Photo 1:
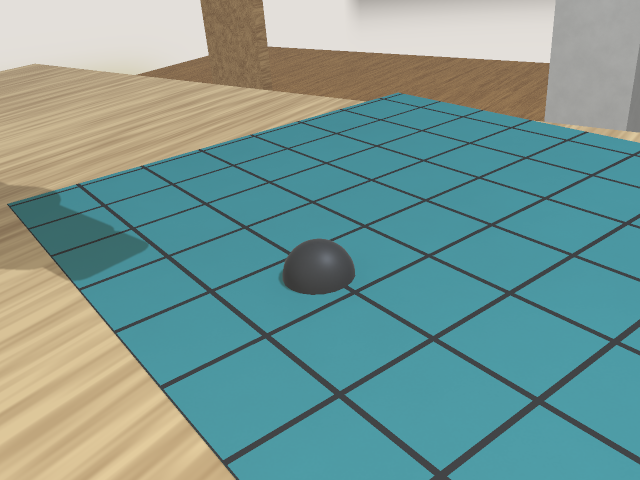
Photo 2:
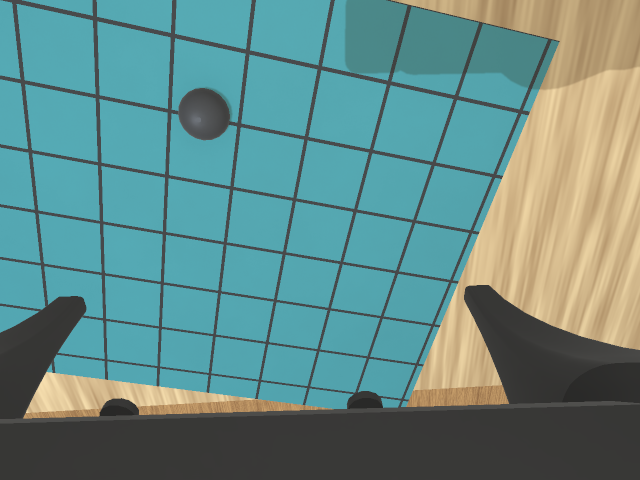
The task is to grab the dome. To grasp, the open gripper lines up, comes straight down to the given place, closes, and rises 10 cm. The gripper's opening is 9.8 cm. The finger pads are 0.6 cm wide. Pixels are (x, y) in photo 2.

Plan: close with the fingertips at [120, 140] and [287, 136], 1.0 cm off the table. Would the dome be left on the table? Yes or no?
Yes
